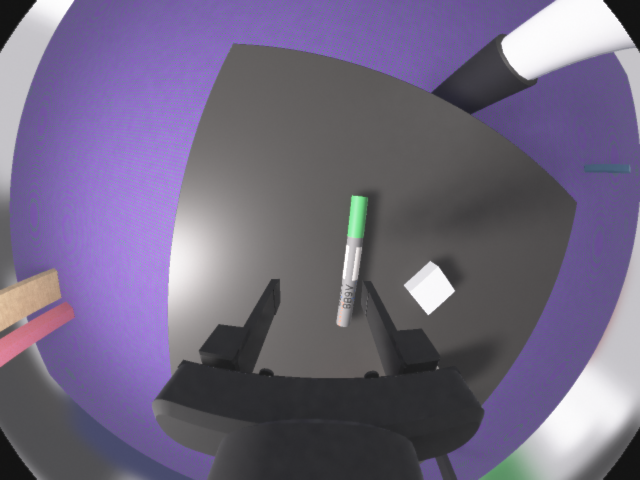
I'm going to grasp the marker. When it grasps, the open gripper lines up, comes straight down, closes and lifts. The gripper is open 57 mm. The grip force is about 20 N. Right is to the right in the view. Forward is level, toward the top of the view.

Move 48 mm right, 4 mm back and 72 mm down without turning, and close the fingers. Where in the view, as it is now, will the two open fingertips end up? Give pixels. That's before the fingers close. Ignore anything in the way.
[341, 265] and [396, 265]

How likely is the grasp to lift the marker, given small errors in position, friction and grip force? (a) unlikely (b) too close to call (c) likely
a

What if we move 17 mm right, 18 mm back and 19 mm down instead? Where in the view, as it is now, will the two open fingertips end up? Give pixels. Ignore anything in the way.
[306, 301] and [377, 302]

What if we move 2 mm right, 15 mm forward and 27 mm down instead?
[287, 260] and [359, 261]
